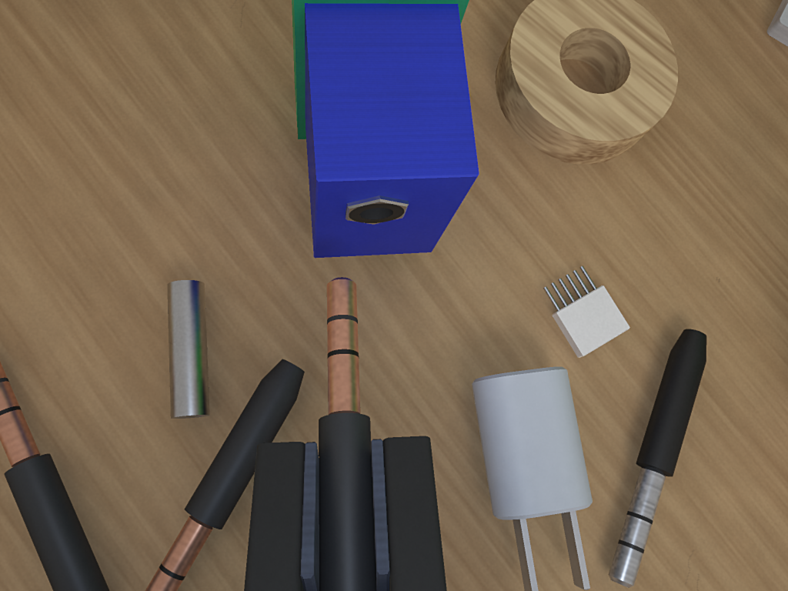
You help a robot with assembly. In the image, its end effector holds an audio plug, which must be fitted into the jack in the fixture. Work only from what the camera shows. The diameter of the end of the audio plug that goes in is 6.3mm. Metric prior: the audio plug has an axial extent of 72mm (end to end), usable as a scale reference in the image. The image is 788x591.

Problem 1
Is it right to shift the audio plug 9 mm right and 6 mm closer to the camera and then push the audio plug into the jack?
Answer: Not yet. Swing the audio plug's rear end 2° right and 12° farther from the camera, pivoting on its tip. Then make that move, and slide it straight in.
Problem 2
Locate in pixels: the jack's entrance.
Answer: (376, 213)
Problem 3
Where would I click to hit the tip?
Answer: (341, 281)
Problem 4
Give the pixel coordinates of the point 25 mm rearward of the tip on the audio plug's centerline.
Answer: (343, 394)
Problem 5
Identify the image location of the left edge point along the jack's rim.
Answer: (359, 214)
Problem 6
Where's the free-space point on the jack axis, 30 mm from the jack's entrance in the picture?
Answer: (388, 355)
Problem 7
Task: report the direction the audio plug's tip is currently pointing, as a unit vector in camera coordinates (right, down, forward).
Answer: [-0.05, -0.91, 0.41]
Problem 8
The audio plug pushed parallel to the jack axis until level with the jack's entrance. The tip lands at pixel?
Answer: (337, 226)
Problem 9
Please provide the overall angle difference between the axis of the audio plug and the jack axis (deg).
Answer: 12
